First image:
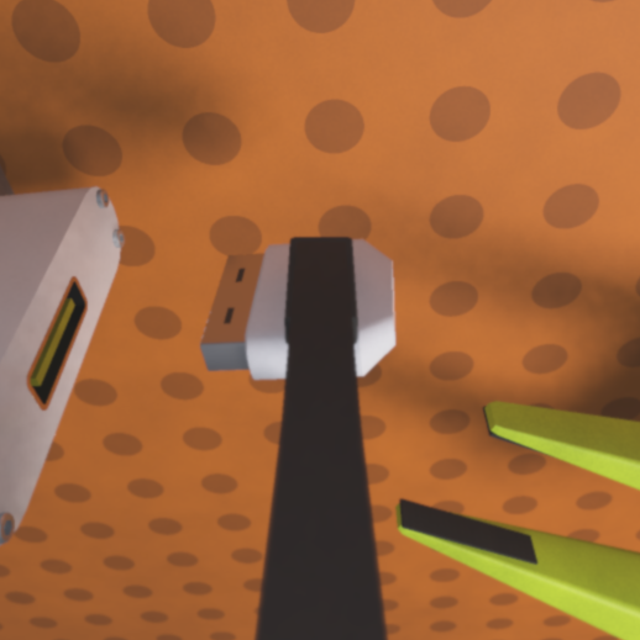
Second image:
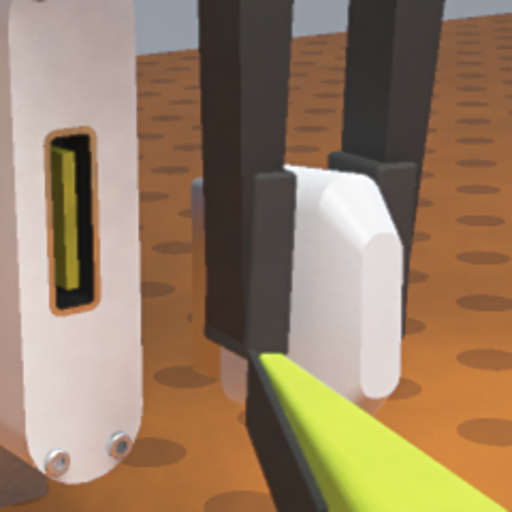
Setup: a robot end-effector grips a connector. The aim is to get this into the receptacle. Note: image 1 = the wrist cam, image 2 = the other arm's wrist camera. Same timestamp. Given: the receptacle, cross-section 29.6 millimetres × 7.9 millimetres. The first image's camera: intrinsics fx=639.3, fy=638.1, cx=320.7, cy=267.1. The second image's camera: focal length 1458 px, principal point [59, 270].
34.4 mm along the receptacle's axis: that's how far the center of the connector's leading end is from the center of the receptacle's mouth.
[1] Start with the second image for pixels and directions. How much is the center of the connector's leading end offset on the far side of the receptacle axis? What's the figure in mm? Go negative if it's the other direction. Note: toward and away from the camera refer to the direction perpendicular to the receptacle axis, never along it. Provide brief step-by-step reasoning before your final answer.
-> The second image: leading end at [210, 274], receptacle at [72, 222]
The first image: leading end at [218, 309], receptacle at [60, 338]
Let g be the gap along the axis, d the offset away from the second image's camera, and s the offset downward in the second image
s ≈ 0.1 mm
In the second image it looks 21.9 mm out along the axis: 0.55 g + 0.83 d = 21.9
In the first image it looks 30.4 mm out along the axis: 0.9 g - 0.14 d + 0.42 s = 30.4
Solving: g = 34.3 mm, d = 3.7 mm
Answer: 3.7
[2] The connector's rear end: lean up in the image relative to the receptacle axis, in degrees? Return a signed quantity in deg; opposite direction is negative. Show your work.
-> Leading end at [210, 274]
30 mm back along its center line: [350, 308]
If it were straight, that would be at [347, 324]
The difference has a component of 15.9 px up in the image
At about 7.64 px/mm, that's 15.9 / 7.64 = 2.1 mm
Its rear end leans asin(2.1 / 30) = 4° that way, so its leading end points down in the image
Answer: 4
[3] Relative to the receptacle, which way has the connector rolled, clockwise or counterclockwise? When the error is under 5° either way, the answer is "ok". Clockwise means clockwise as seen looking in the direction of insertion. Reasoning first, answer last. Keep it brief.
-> Across its leading end, its midline runs from [210, 176] to [211, 368]
Matched to the receptacle, that would run from [206, 177] to [215, 368]
So it's rolled about 3° clockwise
Answer: ok
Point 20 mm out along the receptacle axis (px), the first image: [153, 331]
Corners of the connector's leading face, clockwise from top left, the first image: [228, 253], [234, 279], [207, 373], [198, 345]
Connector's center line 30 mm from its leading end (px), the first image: [364, 301]
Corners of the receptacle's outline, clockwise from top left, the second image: [49, 137], [90, 131], [95, 303], [55, 311]
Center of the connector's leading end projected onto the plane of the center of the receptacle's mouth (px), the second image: [88, 229]
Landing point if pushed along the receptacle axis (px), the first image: [57, 323]
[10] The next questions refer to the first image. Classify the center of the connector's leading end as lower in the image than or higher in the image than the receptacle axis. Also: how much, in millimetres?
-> Higher, 3.4 mm
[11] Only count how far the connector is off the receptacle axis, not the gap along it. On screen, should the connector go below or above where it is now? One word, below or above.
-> below
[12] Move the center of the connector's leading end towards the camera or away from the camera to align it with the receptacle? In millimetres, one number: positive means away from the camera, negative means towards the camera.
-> 0.9
